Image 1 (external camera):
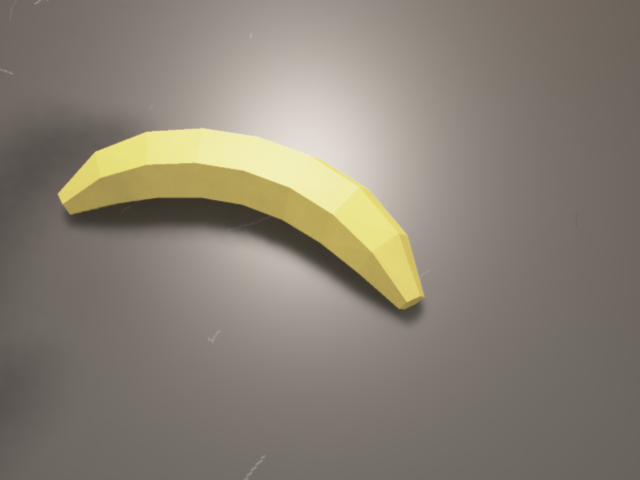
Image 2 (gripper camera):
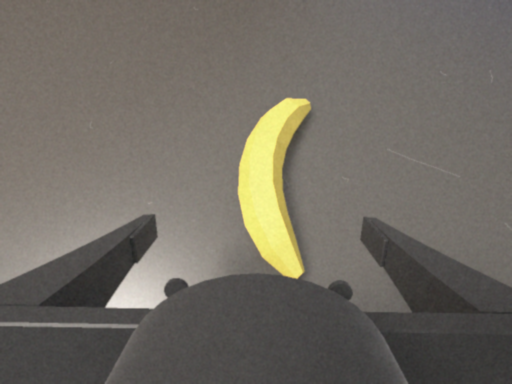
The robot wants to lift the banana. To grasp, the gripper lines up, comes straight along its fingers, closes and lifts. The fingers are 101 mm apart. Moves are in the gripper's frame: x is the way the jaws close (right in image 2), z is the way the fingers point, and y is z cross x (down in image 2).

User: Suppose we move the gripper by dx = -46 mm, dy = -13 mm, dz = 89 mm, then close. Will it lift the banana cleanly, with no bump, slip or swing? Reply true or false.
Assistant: false

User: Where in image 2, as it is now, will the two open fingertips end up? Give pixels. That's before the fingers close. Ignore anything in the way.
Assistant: [138, 162] and [265, 163]
